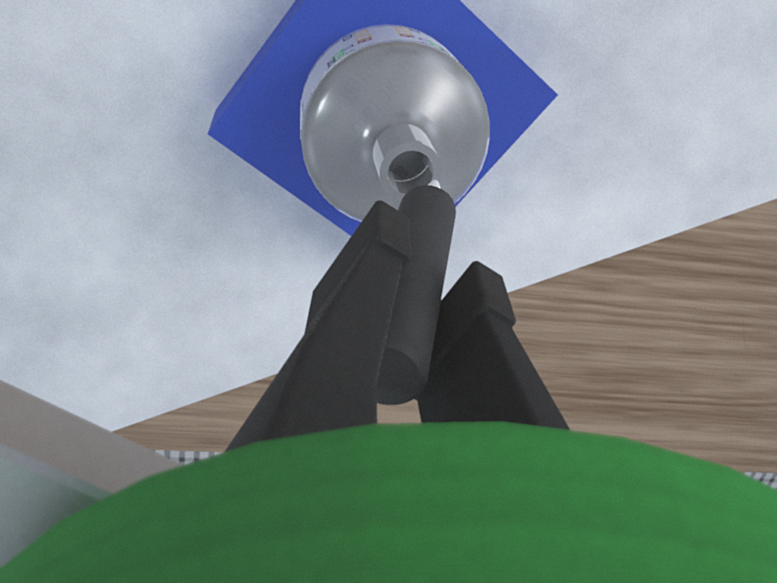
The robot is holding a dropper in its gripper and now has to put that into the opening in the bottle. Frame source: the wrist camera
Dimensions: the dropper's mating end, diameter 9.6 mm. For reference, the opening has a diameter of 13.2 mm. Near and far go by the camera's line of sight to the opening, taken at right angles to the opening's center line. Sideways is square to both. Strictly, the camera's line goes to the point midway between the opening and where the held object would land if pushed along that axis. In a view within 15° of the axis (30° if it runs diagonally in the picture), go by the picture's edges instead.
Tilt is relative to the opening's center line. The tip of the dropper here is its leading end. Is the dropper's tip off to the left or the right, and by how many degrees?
The right, 15°

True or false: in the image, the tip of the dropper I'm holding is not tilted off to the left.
True

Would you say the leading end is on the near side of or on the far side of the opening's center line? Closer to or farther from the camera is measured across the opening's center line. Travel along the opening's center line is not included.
Near side

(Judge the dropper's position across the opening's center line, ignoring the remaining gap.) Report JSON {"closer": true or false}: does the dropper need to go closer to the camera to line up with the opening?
{"closer": false}

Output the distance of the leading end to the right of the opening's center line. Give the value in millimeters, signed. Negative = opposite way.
5

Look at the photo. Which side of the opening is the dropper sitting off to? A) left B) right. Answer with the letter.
B

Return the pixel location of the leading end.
(434, 183)

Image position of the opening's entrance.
(410, 172)

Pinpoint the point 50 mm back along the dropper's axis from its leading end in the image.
(410, 277)

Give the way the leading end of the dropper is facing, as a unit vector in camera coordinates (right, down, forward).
[0.15, -0.51, 0.85]

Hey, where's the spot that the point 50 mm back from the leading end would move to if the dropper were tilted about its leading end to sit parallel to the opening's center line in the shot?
(479, 273)

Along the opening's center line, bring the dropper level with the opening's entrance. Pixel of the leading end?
(423, 159)
